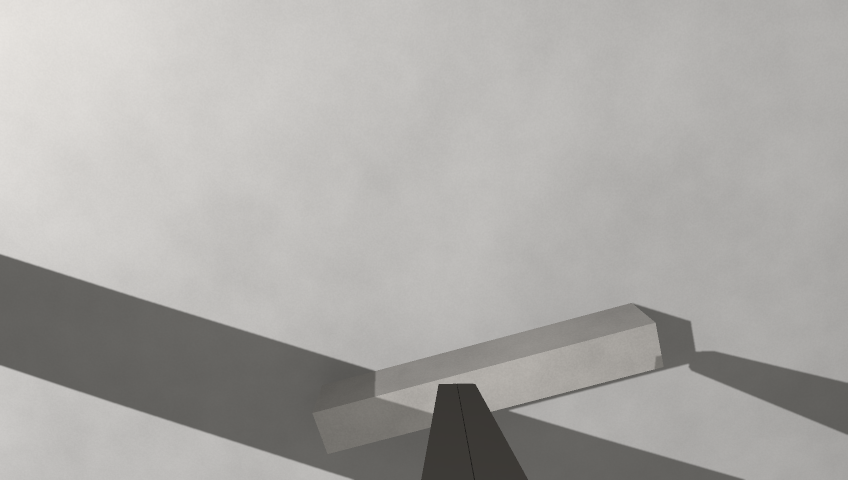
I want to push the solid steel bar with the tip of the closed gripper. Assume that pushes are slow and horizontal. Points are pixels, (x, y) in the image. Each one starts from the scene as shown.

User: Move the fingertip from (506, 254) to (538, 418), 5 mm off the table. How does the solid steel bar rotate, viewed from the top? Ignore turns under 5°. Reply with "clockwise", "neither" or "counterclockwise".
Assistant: clockwise

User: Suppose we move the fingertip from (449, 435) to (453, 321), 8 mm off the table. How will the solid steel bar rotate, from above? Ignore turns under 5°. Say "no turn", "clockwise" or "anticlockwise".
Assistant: clockwise

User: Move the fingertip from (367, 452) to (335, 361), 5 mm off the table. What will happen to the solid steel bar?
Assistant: It slides, and turns clockwise by about 25° (seen from above).

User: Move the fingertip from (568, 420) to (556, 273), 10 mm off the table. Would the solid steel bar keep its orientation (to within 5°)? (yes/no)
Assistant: no

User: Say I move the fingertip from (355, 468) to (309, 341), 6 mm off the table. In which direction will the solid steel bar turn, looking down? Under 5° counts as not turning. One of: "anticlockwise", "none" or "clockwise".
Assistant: clockwise

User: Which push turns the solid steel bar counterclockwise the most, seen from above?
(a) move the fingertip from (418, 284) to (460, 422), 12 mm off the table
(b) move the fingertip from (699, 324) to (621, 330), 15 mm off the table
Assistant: (a)
